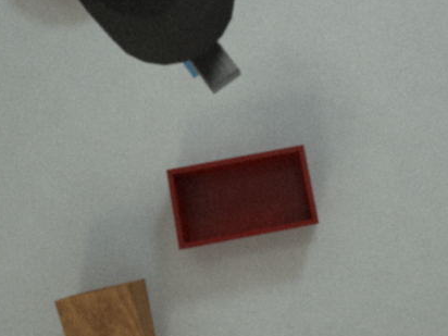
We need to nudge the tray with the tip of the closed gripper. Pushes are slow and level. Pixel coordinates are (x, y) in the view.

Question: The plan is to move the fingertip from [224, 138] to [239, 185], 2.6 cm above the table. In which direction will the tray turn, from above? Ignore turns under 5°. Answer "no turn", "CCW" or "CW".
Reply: no turn
